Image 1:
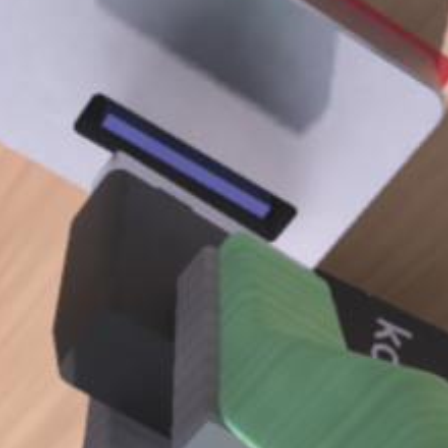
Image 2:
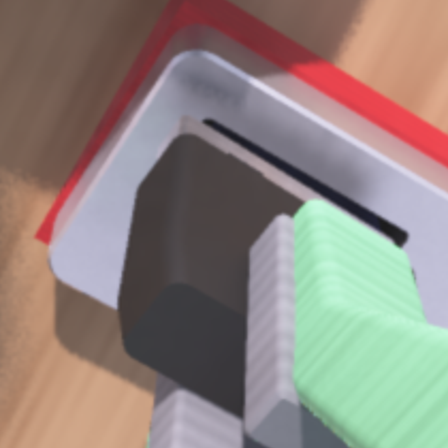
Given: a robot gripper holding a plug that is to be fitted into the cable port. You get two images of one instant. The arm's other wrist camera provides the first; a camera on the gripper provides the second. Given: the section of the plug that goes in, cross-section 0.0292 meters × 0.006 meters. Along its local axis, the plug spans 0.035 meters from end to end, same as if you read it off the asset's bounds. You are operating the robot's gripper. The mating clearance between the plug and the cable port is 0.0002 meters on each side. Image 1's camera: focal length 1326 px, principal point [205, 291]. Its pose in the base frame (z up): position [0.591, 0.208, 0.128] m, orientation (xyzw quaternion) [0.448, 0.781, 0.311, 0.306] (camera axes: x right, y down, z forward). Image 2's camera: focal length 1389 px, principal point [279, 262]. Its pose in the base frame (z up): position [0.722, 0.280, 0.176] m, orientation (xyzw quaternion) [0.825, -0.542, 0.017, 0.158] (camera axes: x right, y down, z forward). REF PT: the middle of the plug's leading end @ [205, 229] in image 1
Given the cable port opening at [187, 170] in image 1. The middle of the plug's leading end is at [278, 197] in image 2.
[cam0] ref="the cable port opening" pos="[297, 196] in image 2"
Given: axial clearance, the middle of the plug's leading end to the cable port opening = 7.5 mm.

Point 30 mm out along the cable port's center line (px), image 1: [174, 317]
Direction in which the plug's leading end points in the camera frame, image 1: [0.00, -0.54, 0.84]
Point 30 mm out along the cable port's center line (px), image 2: [310, 330]
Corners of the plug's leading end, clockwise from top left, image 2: [184, 110], [396, 241], [365, 277], [155, 150]
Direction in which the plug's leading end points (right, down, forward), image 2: [0.00, -0.54, 0.84]
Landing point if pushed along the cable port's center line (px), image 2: [276, 168]
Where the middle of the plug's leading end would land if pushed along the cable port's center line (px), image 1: [207, 196]
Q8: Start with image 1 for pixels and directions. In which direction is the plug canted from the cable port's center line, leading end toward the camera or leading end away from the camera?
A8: Away
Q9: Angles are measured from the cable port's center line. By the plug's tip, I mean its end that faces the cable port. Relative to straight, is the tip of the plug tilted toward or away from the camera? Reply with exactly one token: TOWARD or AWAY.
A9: AWAY
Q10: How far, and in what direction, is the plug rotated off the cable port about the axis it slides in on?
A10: 2 degrees clockwise
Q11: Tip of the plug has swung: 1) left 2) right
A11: 1
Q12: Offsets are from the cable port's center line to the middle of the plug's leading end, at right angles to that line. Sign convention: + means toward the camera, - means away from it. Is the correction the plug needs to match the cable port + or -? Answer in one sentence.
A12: The correction is +.
